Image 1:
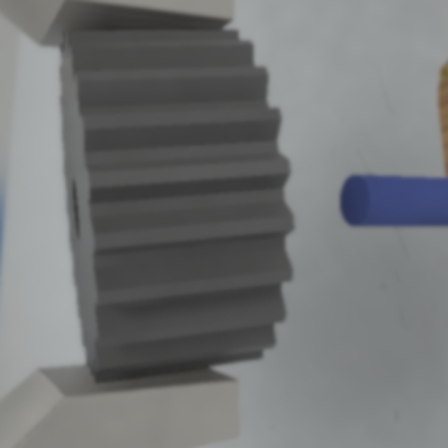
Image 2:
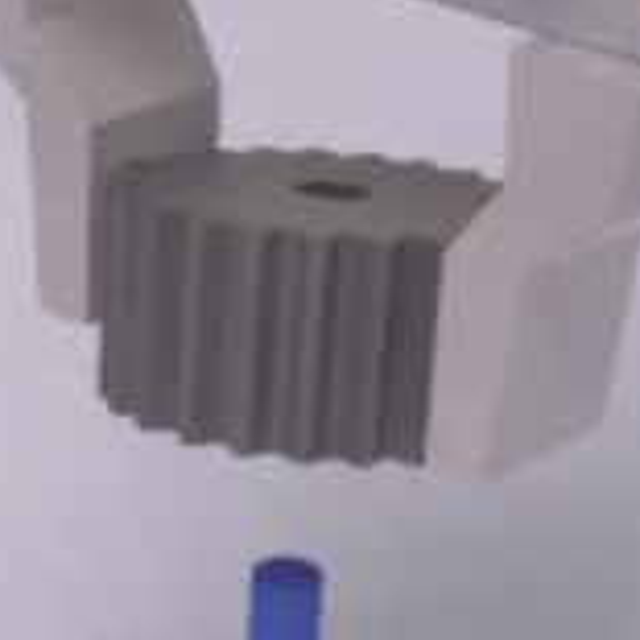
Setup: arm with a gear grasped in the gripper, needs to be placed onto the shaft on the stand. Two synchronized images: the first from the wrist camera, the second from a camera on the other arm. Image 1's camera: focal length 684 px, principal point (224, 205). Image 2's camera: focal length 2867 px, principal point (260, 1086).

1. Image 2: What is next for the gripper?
Tilt the gear's back end 9° nearer to the camera, pivoting on its leading end. Shift the gear 2 mm to the left and 2 mm nearer to the camera. Then push it straight on.
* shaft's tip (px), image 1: (354, 200)
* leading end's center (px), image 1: (232, 195)
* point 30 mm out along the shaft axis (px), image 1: (161, 197)
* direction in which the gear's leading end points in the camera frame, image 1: [0.96, -0.08, 0.28]
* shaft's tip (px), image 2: (287, 572)
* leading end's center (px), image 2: (315, 404)
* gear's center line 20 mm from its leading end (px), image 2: (331, 207)
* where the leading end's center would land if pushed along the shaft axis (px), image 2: (305, 567)
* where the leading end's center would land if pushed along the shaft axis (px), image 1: (344, 198)
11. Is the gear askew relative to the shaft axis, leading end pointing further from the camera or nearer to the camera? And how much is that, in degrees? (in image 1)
nearer, 7°
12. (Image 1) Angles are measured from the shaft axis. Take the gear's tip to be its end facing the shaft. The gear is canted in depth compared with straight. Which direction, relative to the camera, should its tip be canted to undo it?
Away from the camera
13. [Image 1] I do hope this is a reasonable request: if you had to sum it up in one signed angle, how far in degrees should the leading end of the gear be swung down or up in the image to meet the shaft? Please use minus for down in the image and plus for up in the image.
-6°
